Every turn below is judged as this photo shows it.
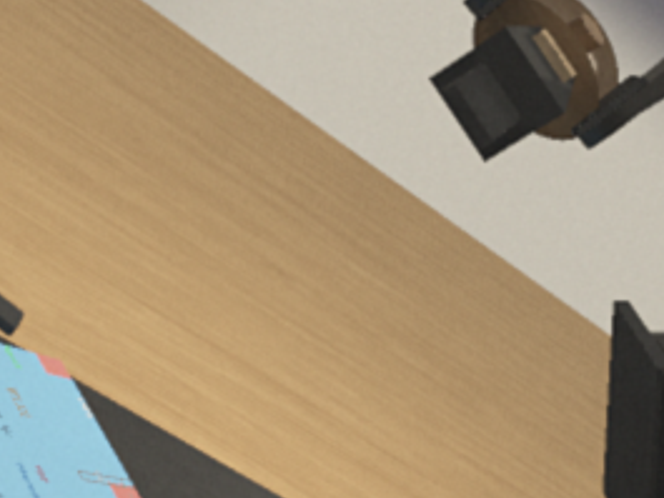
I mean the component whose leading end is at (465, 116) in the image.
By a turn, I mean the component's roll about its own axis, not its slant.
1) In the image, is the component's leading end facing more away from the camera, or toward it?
Toward
